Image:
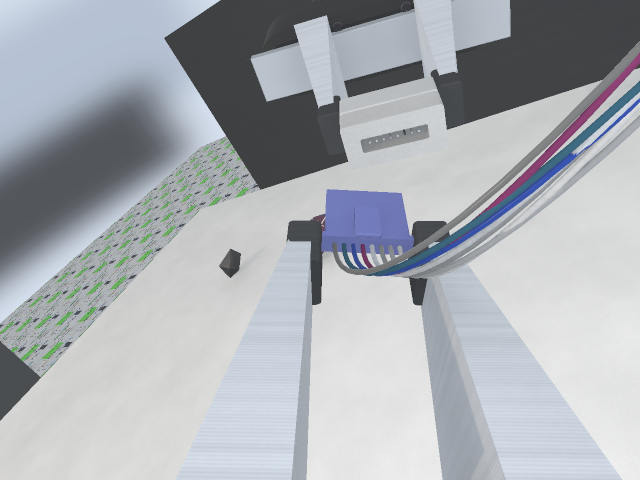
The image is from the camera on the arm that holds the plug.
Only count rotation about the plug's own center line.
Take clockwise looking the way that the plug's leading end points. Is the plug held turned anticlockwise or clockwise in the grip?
Clockwise
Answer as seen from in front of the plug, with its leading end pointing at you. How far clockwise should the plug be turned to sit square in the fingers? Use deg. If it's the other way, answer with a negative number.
+3
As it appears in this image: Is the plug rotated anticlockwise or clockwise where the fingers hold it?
Clockwise
